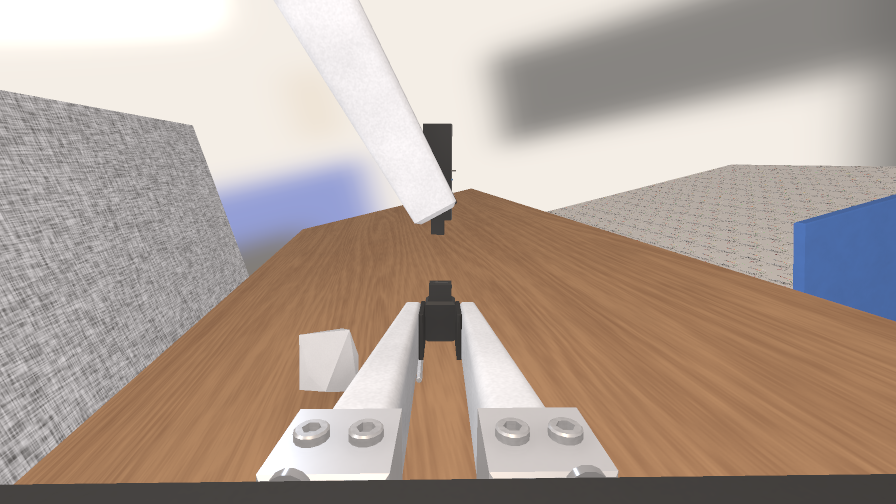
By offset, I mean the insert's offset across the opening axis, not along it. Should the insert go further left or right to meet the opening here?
right
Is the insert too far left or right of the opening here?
left
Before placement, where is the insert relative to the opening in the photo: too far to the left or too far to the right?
It's too far to the left.
